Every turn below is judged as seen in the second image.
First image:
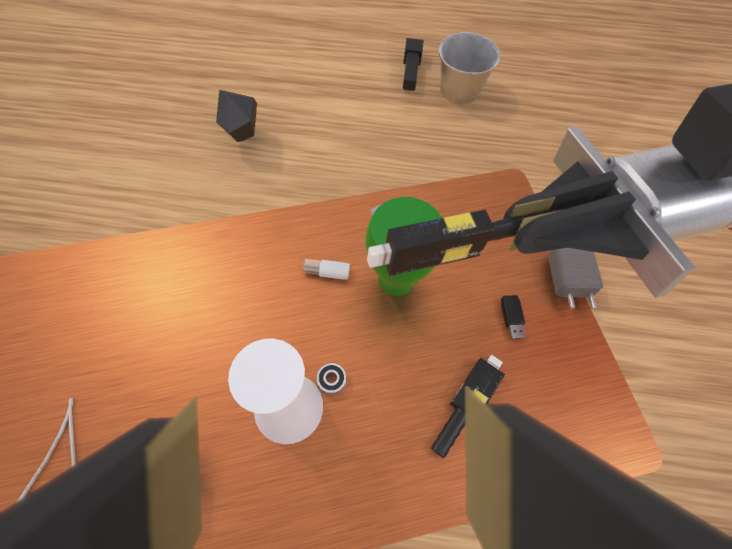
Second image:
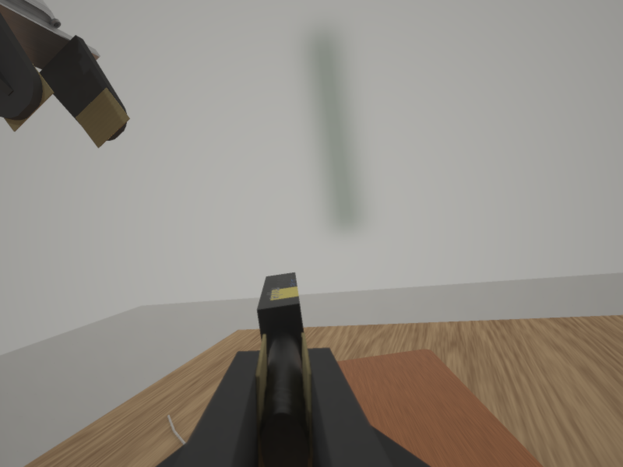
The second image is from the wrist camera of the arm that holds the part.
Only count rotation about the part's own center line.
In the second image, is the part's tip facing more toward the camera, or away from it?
Away

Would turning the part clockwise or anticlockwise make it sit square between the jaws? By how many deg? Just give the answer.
7° clockwise
